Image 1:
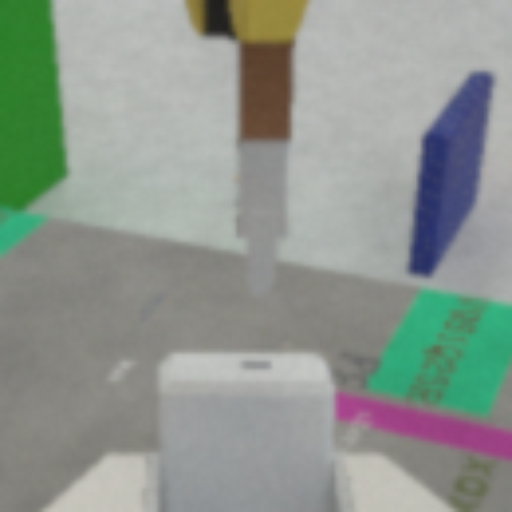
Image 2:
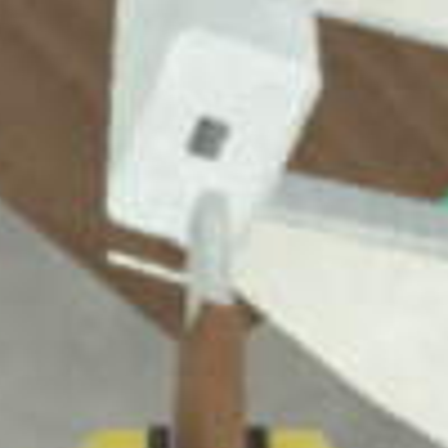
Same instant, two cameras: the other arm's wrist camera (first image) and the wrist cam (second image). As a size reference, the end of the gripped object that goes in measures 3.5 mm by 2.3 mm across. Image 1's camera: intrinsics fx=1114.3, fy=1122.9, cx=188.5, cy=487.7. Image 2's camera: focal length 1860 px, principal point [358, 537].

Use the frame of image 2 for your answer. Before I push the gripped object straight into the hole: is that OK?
Yes. It's lined up and straight, so slide it straight in.
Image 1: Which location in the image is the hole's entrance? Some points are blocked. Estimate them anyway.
[257, 364]
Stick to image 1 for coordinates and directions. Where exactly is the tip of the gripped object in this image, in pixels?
[259, 294]
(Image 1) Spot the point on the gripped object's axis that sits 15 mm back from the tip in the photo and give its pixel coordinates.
[263, 161]
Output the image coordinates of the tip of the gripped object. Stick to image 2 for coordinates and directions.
[208, 197]
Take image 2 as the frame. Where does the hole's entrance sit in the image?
[208, 139]
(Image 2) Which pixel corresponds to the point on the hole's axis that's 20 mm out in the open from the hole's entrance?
[210, 286]
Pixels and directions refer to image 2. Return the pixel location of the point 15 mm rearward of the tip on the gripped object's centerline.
[209, 313]
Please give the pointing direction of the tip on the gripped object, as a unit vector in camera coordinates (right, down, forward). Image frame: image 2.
[-0.06, -0.71, 0.70]
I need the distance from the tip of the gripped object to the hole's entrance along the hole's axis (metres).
0.0084
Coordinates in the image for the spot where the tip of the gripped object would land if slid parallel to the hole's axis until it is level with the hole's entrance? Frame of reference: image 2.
[207, 138]
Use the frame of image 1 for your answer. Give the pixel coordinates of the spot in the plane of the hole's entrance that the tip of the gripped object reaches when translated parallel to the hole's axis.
[258, 364]
